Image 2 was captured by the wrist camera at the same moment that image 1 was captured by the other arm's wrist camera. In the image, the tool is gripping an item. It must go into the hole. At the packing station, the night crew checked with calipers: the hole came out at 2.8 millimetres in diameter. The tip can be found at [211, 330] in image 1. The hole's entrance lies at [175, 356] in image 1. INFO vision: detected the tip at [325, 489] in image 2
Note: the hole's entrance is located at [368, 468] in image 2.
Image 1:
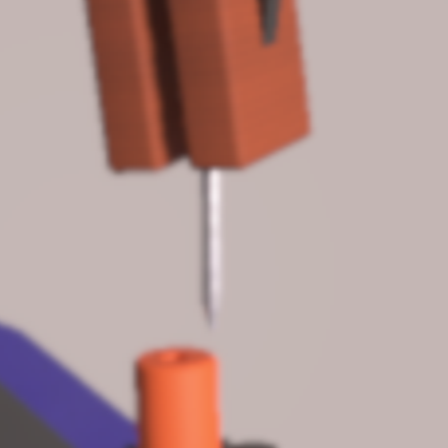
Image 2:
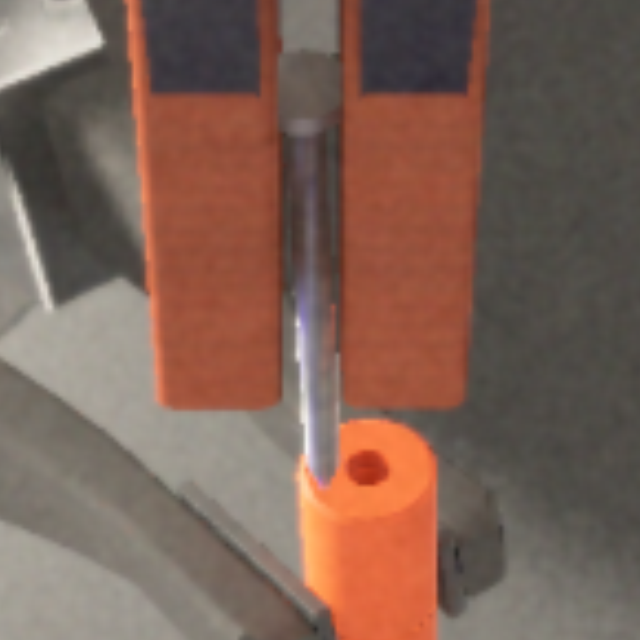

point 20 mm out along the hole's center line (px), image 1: [166, 150]
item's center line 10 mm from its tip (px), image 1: [211, 227]
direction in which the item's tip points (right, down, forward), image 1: [0.01, 0.99, 0.11]
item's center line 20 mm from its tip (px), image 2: [312, 264]
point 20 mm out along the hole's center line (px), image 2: [358, 223]
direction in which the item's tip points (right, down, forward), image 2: [0.00, 0.60, 0.80]
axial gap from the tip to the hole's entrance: 2.1 mm
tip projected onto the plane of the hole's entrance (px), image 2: [326, 512]
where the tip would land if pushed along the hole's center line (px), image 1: [212, 351]
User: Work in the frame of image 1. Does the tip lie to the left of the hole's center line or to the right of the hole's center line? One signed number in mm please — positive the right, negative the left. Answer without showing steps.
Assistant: 3.7
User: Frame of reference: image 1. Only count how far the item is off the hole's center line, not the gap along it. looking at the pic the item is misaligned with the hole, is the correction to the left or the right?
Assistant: to the left
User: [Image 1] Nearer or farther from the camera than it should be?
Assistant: farther
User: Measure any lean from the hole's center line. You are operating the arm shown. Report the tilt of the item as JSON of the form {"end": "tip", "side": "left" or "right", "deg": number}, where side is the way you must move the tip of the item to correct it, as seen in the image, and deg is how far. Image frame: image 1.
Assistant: {"end": "tip", "side": "right", "deg": 2}
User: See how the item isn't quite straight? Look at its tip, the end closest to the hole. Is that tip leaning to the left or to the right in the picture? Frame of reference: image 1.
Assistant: Left
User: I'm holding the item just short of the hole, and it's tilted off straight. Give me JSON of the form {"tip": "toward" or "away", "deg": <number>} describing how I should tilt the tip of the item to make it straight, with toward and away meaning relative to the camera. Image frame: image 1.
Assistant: {"tip": "away", "deg": 5}
